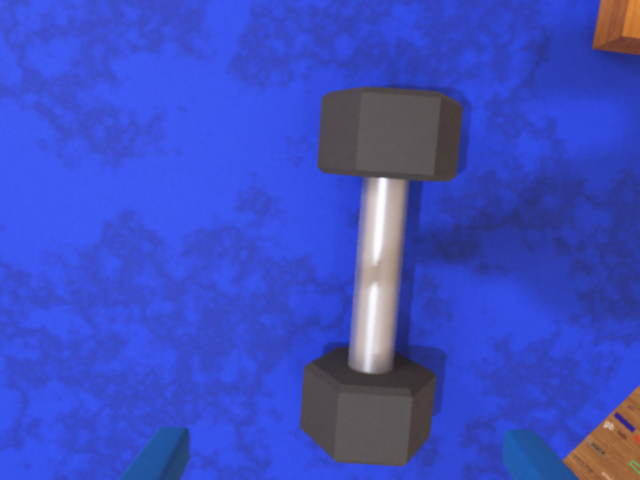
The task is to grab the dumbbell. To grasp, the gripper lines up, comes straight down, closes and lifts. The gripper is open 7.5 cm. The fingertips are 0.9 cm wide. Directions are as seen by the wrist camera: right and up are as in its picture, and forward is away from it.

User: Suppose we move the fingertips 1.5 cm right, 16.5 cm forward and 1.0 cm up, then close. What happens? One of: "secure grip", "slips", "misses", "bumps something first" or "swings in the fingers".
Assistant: swings in the fingers

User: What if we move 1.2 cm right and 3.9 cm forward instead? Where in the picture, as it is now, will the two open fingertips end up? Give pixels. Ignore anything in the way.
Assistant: (257, 398) and (498, 399)

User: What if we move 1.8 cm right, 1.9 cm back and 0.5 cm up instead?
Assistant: (252, 457) and (620, 460)

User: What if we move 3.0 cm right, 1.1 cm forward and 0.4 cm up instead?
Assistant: (316, 414) and (605, 416)

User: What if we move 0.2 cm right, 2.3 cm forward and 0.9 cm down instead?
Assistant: (214, 445) and (481, 447)

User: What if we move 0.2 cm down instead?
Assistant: (189, 455) and (502, 457)

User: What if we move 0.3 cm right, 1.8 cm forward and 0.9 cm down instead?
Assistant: (215, 453) and (491, 455)
